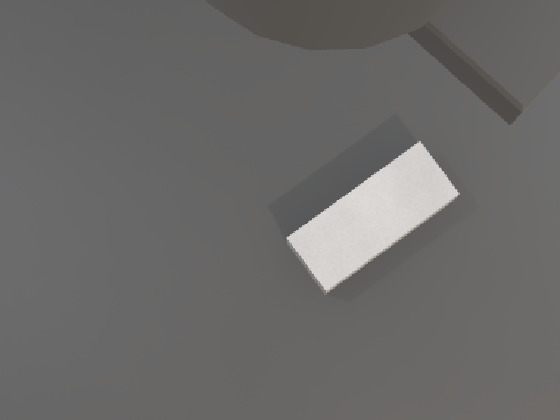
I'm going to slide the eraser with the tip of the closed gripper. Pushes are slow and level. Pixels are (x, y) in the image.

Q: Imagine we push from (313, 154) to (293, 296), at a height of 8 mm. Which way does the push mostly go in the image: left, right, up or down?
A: down

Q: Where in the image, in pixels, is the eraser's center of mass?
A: (371, 219)

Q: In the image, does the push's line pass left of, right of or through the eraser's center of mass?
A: Left of it

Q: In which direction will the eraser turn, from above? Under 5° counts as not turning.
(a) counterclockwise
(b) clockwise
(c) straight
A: a
